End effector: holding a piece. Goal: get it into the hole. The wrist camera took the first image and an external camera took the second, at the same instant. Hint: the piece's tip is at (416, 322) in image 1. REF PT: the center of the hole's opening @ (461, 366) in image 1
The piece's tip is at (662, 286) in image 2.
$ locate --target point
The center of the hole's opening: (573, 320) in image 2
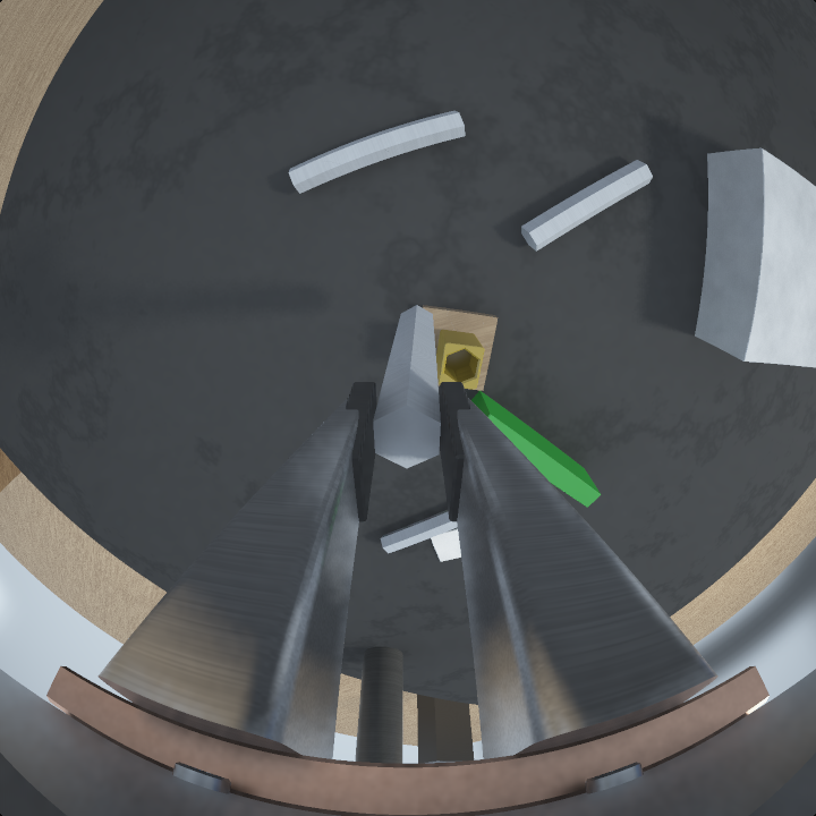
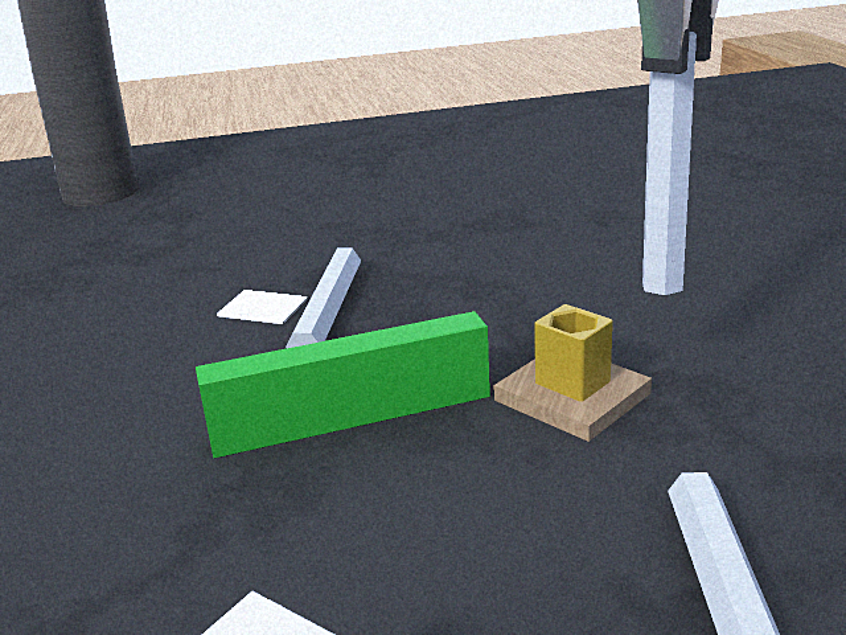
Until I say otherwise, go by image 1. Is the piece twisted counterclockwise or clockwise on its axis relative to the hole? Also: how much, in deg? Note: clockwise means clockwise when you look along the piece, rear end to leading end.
Counterclockwise, 7°
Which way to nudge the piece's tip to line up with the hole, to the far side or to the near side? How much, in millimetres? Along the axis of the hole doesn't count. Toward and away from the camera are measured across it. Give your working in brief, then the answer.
Image 1: leading end at (416, 322), hole at (461, 366)
Image 2: leading end at (662, 286), hole at (573, 320)
Let g be the gap along the axis, d the offset away from image 1's camera, and s the offset to the right in image 1
s ≈ -16.3 mm
In image 1 it looks -29.5 mm out along the axis: 0.37 g + 0.92 d + 0.1 s = -29.5
In image 2 it looks 15.4 mm out along the axis: 0.89 g + 0.09 d - 0.46 s = 15.4
Solving: g = 12.4 mm, d = -35.3 mm
Answer: Far side, 35.3 mm
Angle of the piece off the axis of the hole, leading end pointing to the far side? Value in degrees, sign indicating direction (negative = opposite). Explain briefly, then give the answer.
Leading end at (416, 322)
50 mm back along its center line: (413, 356)
If it were straight, that would be at (419, 352)
The difference has a component of 3.0 px to the far side
At about 2.51 px/mm, that's 3.0 / 2.51 = 1.2 mm
Its rear end leans asin(1.2 / 50) = 1° that way, so its leading end points to the near side
Answer: -1
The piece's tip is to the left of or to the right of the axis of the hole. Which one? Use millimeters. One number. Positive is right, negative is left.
-16.3
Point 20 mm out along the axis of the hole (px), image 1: (466, 380)
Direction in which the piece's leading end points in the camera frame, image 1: [0.05, -0.48, 0.87]
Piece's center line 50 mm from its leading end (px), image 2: (667, 174)
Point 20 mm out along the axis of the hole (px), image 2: (574, 279)
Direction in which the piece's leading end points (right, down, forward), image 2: [0.06, 0.91, 0.40]
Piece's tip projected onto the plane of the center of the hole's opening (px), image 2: (660, 312)
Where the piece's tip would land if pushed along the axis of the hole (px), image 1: (416, 317)
